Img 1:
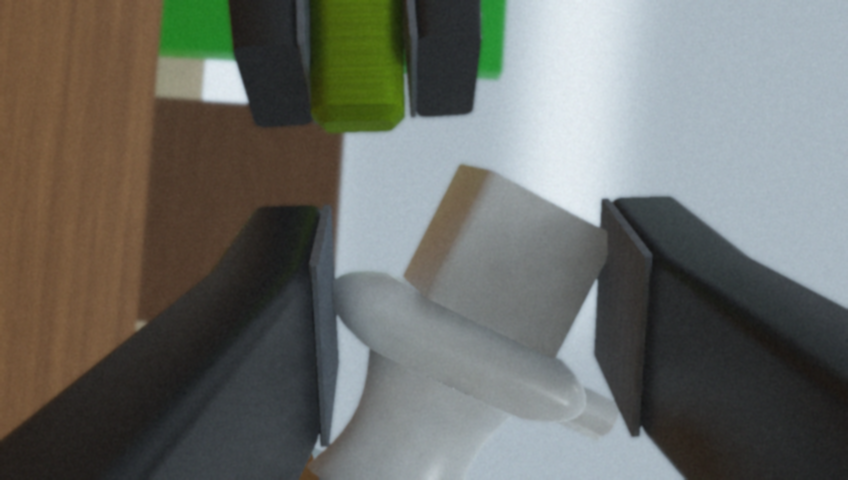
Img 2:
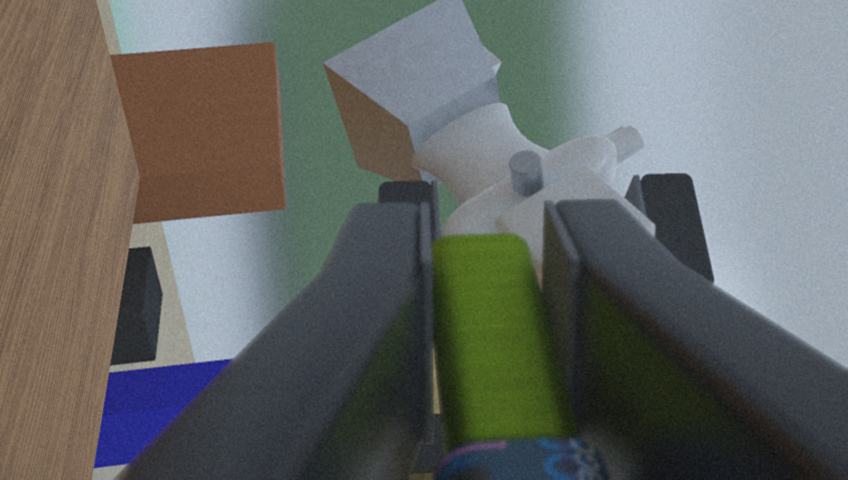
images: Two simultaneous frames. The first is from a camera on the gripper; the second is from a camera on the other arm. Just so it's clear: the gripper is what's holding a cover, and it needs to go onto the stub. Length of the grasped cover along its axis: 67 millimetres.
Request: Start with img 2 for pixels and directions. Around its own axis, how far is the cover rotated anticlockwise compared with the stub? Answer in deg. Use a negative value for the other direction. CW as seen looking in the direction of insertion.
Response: -15
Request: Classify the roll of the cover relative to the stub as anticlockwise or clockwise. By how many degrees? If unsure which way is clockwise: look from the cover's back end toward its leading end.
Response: clockwise, 15 deg
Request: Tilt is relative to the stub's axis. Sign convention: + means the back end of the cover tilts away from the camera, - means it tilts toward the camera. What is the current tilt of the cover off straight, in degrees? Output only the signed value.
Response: -19
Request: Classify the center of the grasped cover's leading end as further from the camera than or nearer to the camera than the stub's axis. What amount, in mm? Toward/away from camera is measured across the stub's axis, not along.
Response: further, 23 mm
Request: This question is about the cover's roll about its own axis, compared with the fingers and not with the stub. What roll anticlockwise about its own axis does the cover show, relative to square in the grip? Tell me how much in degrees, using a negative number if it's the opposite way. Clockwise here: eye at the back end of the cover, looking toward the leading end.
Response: -12
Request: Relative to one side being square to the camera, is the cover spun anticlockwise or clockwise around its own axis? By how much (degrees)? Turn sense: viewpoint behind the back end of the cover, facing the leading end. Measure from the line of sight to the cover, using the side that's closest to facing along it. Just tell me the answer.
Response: anticlockwise, 23 deg
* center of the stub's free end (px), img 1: (359, 127)
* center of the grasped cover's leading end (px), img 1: (536, 198)
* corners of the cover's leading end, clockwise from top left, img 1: (458, 161), (491, 169), (621, 238), (574, 223)
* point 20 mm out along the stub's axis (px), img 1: (361, 255)
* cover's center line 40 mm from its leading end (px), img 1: (402, 460)
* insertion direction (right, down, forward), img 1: [-0.03, -0.99, 0.15]
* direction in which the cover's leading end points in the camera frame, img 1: [0.45, -0.89, -0.03]
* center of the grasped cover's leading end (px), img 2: (609, 282)
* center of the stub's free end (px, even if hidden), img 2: (476, 257)
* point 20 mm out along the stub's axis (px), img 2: (463, 186)
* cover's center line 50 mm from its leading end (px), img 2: (448, 124)
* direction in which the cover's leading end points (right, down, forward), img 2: [0.52, 0.61, -0.60]
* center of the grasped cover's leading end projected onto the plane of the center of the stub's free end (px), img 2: (630, 340)
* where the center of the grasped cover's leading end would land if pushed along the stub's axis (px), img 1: (531, 90)
